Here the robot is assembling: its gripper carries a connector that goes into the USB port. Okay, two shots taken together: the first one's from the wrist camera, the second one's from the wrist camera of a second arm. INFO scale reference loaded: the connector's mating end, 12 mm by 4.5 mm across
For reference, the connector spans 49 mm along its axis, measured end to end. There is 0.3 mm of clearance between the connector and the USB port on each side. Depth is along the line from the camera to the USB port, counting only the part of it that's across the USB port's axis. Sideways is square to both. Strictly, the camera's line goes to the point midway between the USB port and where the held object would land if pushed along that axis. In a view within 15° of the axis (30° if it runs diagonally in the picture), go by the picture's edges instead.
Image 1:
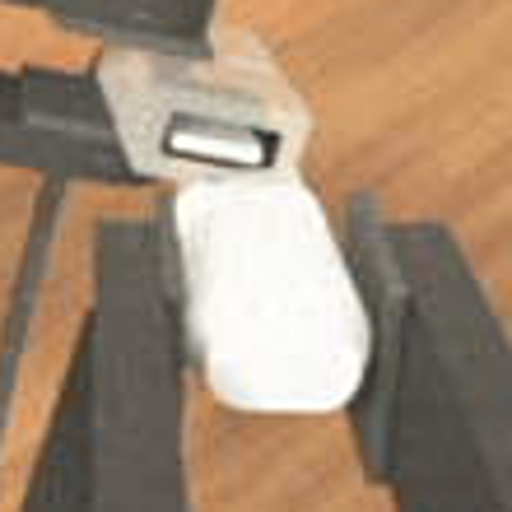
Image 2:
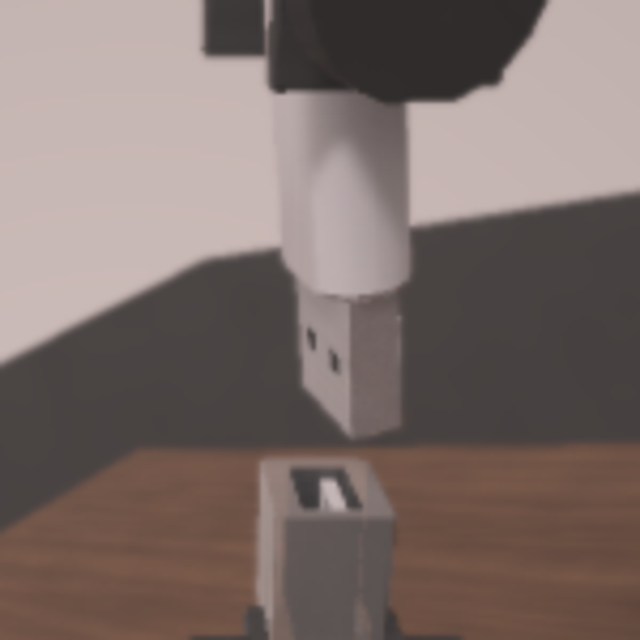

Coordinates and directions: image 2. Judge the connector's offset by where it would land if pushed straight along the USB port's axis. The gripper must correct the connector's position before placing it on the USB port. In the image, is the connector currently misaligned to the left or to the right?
To the right
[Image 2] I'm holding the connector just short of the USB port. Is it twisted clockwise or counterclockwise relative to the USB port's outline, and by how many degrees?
Counterclockwise, 14 degrees.
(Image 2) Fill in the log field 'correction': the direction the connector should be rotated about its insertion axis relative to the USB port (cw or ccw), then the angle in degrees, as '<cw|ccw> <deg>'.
cw 14
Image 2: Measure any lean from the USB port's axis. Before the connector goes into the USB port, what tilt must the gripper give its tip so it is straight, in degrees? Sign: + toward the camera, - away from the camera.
+12°
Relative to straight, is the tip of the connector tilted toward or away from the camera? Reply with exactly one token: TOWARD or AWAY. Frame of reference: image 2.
AWAY
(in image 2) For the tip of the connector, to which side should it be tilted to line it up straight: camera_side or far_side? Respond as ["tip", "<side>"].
["tip", "camera_side"]
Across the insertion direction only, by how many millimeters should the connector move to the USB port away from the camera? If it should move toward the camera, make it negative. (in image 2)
-1.1 mm
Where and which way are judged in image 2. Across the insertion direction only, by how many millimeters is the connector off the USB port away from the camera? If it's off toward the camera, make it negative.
+1.1 mm
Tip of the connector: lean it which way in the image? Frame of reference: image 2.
Left
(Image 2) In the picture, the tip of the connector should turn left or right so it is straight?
left
